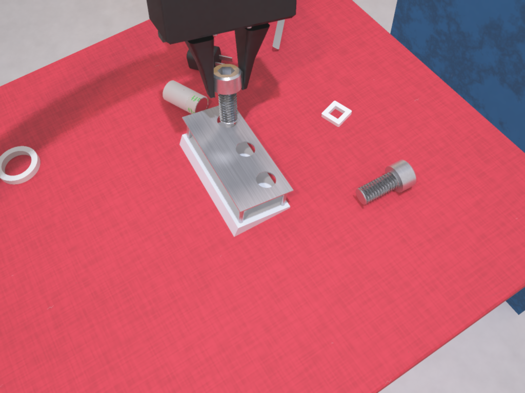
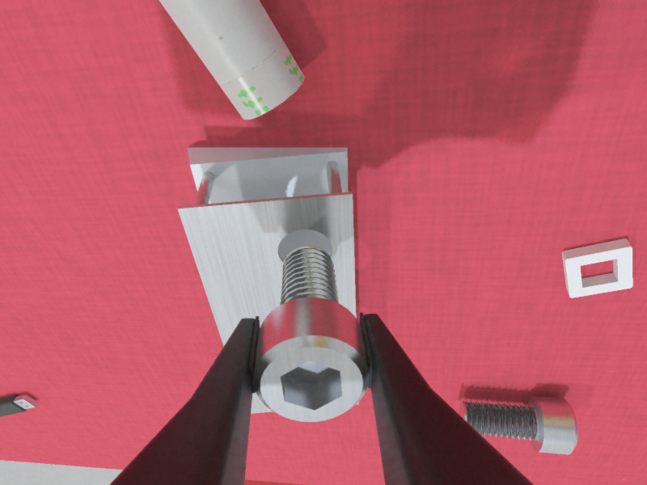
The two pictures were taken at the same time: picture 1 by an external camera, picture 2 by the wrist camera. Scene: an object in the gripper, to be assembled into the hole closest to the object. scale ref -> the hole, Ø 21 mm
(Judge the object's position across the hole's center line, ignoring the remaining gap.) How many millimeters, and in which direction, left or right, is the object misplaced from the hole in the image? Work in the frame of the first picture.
2.4 mm, right
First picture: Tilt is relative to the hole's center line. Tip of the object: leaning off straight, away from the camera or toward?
Toward
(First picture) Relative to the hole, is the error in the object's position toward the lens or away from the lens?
Toward the lens
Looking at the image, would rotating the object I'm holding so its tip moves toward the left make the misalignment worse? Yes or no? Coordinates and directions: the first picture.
No
